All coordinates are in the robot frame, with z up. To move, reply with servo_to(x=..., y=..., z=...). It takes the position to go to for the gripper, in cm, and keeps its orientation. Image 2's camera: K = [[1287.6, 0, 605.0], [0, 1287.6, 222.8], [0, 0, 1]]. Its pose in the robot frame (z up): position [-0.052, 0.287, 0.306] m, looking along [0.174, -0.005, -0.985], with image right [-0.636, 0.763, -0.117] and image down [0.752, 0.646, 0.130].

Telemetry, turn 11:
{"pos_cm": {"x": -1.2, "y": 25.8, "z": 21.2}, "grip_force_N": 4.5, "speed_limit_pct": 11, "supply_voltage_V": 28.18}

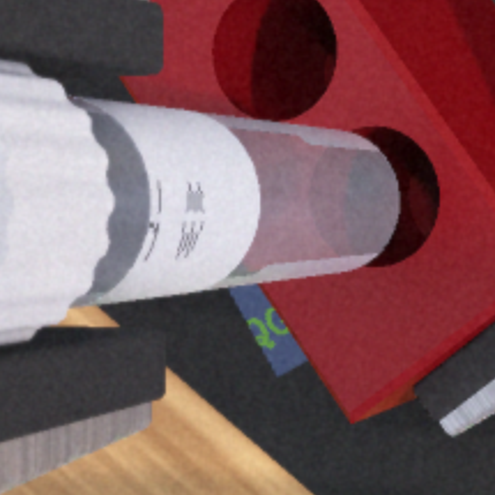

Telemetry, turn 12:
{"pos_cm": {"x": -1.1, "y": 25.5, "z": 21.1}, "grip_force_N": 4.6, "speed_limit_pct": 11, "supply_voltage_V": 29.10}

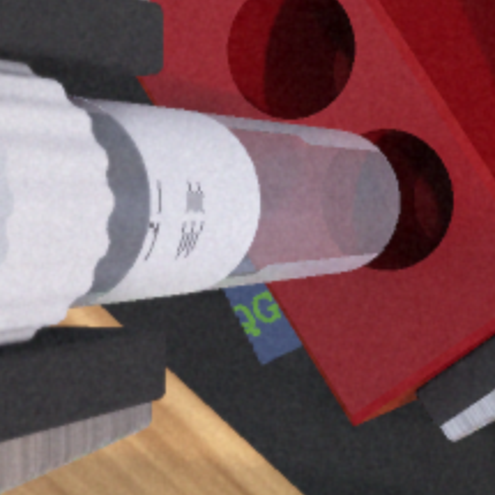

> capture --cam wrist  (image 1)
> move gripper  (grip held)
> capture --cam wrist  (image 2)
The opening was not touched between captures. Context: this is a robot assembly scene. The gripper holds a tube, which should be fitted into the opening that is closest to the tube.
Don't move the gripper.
servo_to(x=-1.1, y=25.5, z=21.1)

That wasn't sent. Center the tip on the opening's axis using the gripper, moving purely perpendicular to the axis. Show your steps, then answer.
Now at {"x": -1.1, "y": 25.5, "z": 21.1}
Move by {"x": -0.1, "y": 0.1, "z": 0.0}
x: -1.1 - 0.1 = -1.2
y: 25.5 + 0.1 = 25.6
z: 21.1 + 0.0 = 21.1
=> servo_to(x=-1.2, y=25.6, z=21.1)

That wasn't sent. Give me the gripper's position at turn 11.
{"x": -1.2, "y": 25.8, "z": 21.2}
